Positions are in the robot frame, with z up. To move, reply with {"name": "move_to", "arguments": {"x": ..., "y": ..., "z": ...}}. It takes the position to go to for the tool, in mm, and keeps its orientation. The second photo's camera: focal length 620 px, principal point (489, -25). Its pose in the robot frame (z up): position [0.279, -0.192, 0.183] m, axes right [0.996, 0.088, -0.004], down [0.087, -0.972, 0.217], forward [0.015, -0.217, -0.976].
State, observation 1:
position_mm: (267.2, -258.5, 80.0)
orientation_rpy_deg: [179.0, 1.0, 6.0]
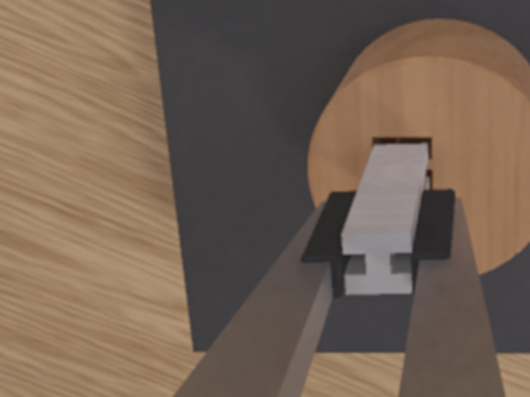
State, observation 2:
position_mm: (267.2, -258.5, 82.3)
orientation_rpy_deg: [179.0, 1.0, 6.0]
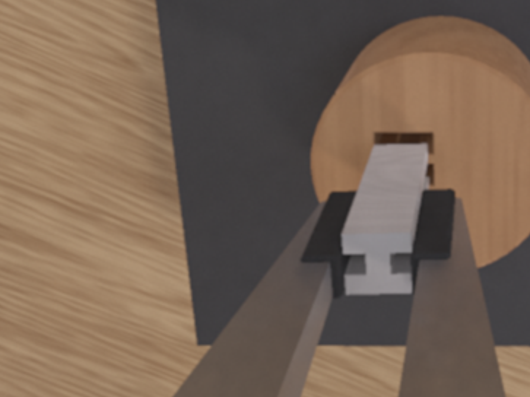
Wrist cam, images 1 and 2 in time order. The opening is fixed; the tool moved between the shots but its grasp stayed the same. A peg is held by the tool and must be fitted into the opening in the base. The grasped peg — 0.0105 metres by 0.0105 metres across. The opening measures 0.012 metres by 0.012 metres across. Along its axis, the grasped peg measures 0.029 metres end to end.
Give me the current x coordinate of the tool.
267.2
